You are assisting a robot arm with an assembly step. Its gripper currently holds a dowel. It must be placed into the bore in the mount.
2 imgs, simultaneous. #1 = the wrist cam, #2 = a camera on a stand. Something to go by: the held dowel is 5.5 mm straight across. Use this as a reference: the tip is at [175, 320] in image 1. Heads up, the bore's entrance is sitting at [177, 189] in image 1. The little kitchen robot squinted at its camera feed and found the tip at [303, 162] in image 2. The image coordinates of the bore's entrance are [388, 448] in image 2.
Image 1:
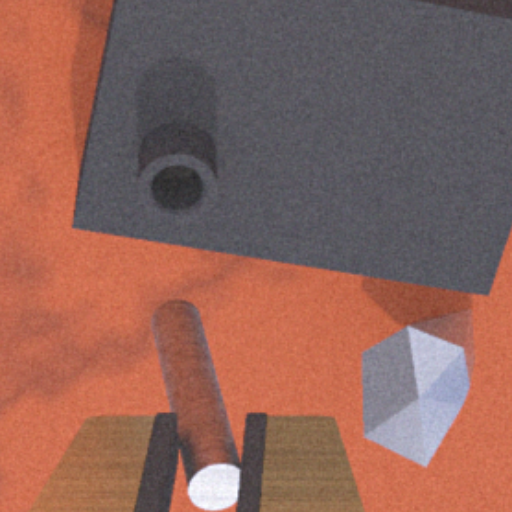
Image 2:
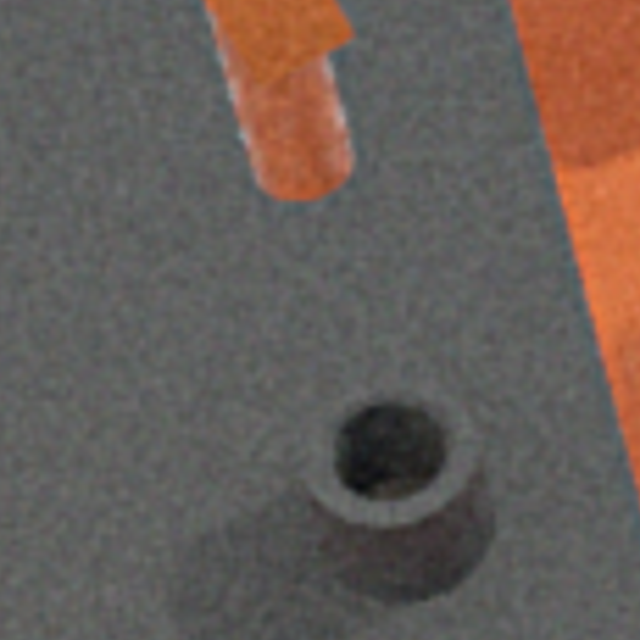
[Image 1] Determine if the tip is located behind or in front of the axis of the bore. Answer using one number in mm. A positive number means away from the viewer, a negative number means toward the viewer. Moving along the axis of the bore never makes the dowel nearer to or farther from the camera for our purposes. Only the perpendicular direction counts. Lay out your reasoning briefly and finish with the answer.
Image 1: tip at [175, 320], bore at [177, 189]
Image 2: tip at [303, 162], bore at [388, 448]
Let g be the gap along the axis, d the offset away from image 1's camera, and s the offset to the right in image 1
s ≈ -0.1 mm
In image 1 it looks 14.4 mm out along the axis: 0.5 g + 0.87 d = 14.4
In image 2 it looks -1.1 mm across the axis (right is positive): 0.98 d - 0.2 s = -1.1
Solving: g = 30.8 mm, d = -1.1 mm
Answer: -1.1

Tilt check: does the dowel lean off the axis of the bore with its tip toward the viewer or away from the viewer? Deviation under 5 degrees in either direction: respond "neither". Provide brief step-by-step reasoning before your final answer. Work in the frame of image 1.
If it were straight, the dowel would be seen about 34° from end-on
It's seen about 35° from end-on
Its rear end leans 35 - 34 = 1° away from the viewer, so its tip points toward the viewer
Answer: neither

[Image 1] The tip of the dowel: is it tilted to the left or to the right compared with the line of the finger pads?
left

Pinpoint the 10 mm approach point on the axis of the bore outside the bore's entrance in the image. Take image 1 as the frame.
[177, 229]

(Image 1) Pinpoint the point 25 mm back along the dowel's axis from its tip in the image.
[212, 466]

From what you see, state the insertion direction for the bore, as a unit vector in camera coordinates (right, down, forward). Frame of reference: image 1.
[-0.08, -0.44, 0.89]

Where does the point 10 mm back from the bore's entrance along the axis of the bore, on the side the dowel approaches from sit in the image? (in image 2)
[367, 357]

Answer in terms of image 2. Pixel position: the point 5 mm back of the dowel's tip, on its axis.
[286, 101]

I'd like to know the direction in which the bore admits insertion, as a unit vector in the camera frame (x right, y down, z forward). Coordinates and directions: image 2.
[0.01, 0.48, 0.88]

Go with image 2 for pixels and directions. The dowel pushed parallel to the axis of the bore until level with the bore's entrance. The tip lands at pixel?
[370, 456]

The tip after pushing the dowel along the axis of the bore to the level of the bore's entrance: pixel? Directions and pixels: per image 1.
[176, 182]

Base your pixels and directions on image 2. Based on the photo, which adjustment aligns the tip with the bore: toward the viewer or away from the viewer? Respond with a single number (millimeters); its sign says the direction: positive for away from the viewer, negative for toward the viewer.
0.3
